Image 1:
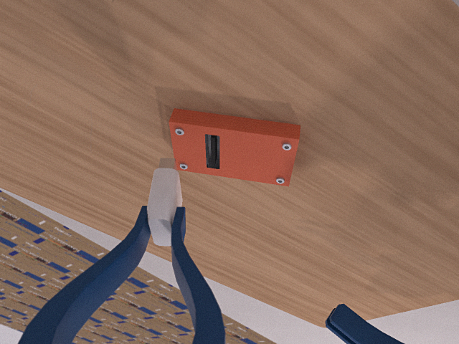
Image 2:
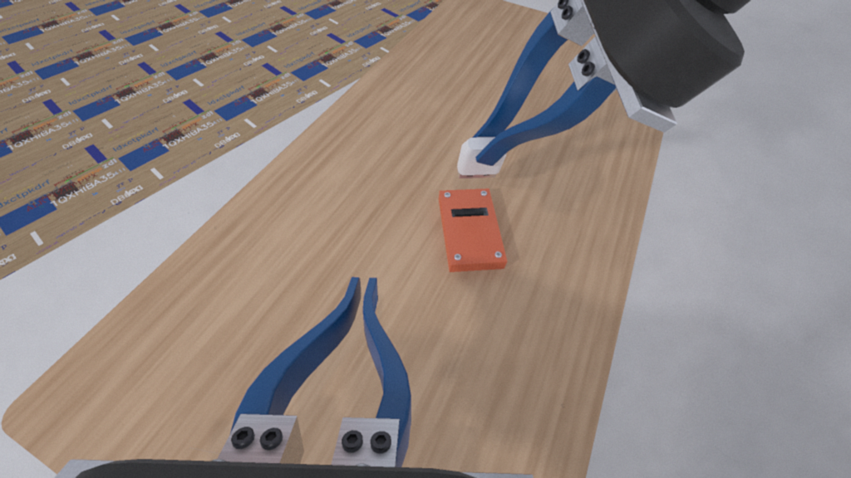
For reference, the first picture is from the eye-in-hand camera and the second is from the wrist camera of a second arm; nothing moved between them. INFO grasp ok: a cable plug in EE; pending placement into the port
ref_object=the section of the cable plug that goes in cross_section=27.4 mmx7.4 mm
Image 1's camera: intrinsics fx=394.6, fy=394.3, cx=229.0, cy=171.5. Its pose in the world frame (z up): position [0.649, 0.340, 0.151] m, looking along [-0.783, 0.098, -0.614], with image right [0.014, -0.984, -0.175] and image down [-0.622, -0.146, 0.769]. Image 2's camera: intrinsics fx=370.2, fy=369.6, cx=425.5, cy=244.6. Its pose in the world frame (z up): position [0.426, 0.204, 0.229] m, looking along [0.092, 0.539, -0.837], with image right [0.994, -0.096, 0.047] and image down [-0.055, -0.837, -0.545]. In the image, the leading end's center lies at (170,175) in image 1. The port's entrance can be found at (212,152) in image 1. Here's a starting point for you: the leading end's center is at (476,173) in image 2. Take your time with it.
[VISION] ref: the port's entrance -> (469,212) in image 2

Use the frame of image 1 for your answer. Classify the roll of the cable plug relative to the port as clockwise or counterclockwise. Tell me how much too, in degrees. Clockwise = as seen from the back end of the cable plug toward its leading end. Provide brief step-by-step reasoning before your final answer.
Across its leading end, its midline runs from (163,175) to (177,175)
Matched to the port, that would run from (163,175) to (177,175)
So it's rolled about 0°
So: 0°
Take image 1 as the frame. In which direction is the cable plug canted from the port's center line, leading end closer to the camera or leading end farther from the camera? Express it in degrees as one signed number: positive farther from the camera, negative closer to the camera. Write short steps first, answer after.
Leading end at (170,175)
30 mm back along its center line: (162,226)
If it were straight, that would be at (153,225)
The difference has a component of 1.3 px closer to the camera
At about 1.02 px/mm, that's 1.3 / 1.02 = 1.3 mm
Its back end leans asin(1.3 / 30) = 2° that way, so its leading end points farther from the camera
So: +2
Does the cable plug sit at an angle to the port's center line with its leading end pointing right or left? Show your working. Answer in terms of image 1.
Leading end at (170,175)
30 mm back along its center line: (162,226)
If it were straight, that would be at (153,225)
The difference has a component of 9.4 px right
At about 2.18 px/mm, that's 9.4 / 2.18 = 4.3 mm
Its back end leans asin(4.3 / 30) = 8° that way, so its leading end points left
So: Left
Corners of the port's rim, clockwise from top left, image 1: (204,133), (219,135), (219,169), (206,167)
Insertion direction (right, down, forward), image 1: [0.18, -0.77, 0.61]
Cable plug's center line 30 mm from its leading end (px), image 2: (485,147)
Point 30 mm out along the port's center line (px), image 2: (476,185)
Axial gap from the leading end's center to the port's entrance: 23.0 mm
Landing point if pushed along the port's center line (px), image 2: (471,194)
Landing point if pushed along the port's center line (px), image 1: (181,142)
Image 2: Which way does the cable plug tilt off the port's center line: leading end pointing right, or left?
Left
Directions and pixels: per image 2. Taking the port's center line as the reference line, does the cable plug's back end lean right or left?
Right
